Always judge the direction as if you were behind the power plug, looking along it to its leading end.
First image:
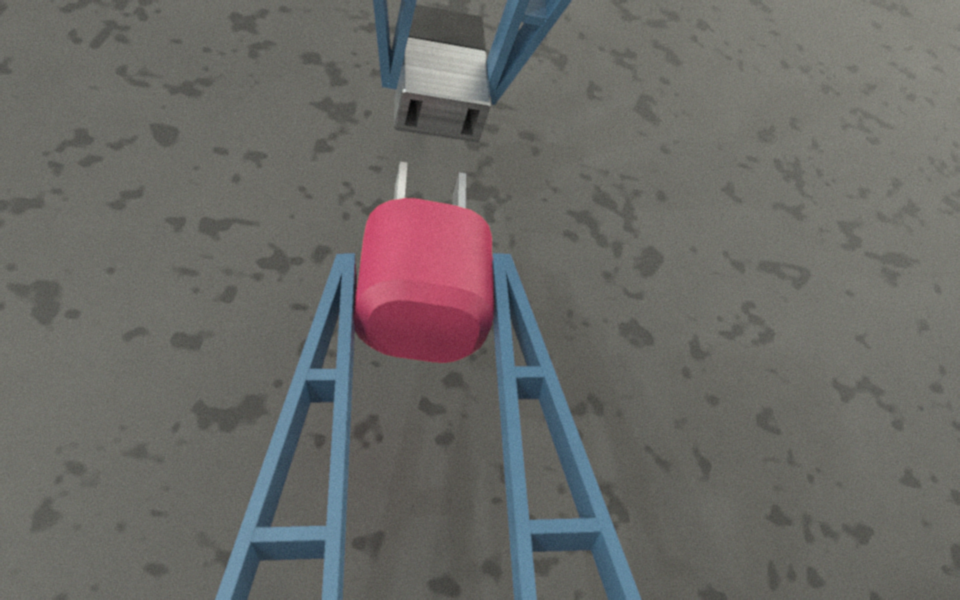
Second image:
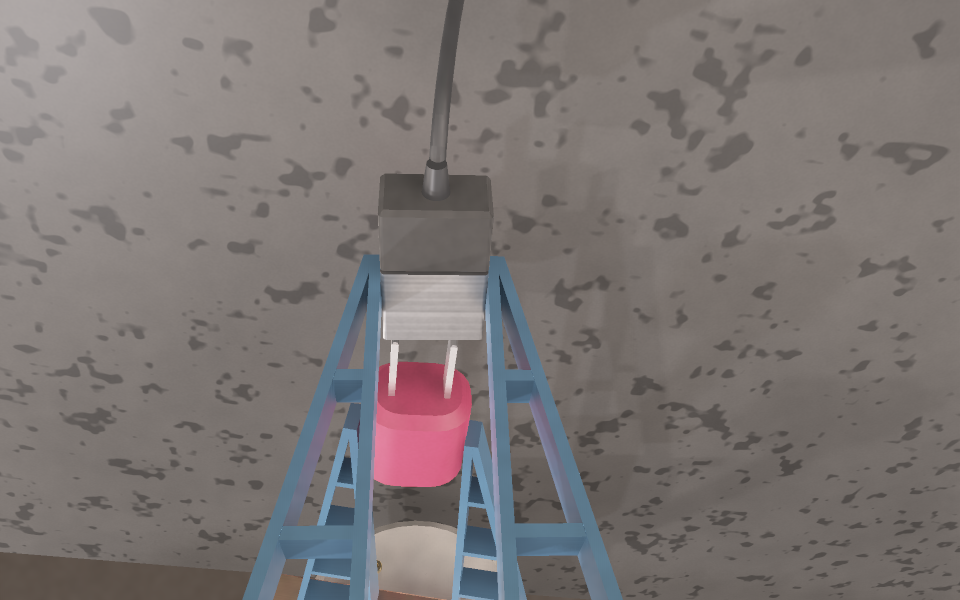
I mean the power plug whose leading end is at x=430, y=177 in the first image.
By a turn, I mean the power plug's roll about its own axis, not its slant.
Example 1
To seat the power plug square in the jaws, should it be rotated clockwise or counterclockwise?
Counterclockwise
